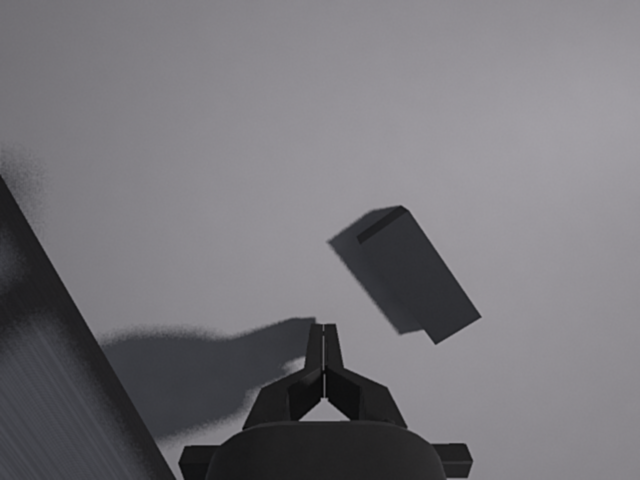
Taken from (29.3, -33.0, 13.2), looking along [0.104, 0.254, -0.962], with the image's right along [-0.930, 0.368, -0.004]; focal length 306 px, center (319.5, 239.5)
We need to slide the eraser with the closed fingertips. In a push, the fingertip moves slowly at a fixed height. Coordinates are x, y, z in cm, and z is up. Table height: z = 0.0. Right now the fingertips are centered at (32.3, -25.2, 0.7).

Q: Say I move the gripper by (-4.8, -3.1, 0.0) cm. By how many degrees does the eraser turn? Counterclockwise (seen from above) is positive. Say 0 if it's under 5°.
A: -36

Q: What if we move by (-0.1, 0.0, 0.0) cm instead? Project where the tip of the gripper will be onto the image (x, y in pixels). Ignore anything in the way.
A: (326, 338)

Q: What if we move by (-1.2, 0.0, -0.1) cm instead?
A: (347, 329)
